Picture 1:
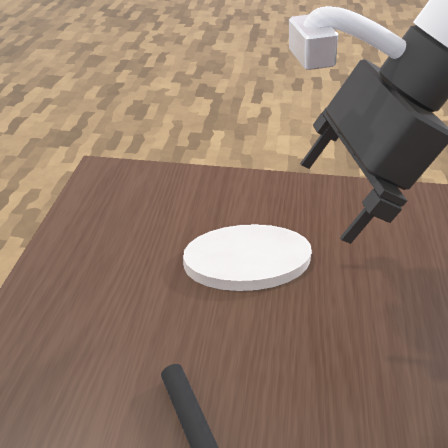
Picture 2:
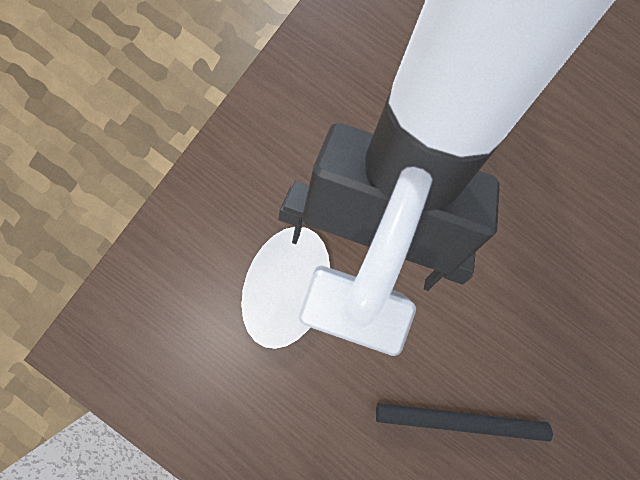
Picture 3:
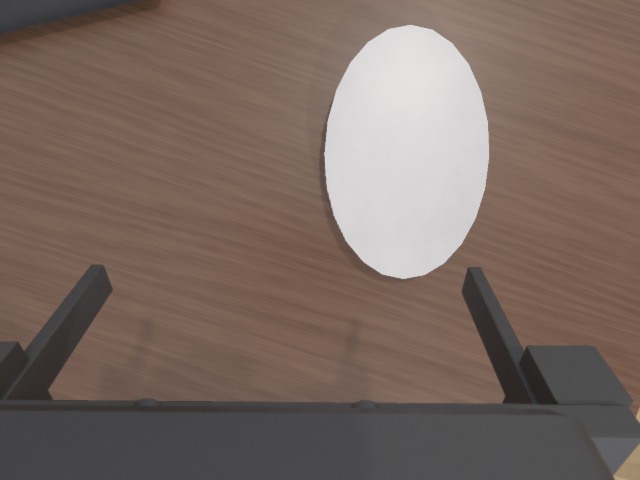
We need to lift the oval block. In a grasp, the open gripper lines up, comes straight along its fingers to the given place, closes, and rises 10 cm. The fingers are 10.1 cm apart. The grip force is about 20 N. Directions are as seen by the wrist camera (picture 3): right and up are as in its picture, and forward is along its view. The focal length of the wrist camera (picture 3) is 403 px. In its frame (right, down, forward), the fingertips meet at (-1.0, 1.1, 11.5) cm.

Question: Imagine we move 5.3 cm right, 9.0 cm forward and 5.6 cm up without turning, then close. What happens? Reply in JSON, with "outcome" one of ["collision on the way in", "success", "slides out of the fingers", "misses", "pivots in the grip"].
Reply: {"outcome": "success"}

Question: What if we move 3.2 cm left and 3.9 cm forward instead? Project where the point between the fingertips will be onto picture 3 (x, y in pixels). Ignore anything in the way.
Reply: (210, 268)

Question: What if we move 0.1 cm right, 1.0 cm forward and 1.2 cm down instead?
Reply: (293, 314)

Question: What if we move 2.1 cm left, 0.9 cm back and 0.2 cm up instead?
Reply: (203, 272)

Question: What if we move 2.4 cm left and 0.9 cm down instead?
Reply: (200, 311)
